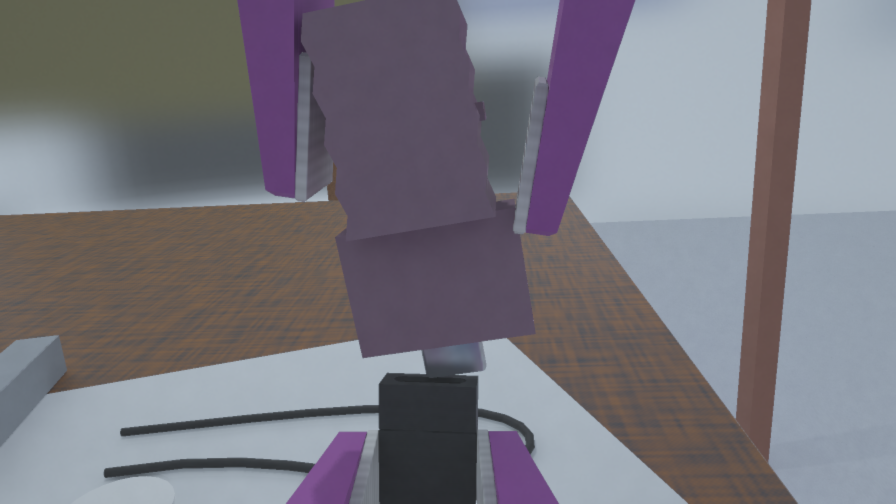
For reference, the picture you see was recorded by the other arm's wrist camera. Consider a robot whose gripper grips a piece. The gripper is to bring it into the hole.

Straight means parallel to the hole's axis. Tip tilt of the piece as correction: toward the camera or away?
As correction, the tip should be tilted 9° toward the camera.
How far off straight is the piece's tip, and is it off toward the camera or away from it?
9°, away from the camera
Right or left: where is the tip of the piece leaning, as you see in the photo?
right
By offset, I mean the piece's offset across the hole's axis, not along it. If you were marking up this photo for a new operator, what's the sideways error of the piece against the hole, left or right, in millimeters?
Right, 5.2 mm
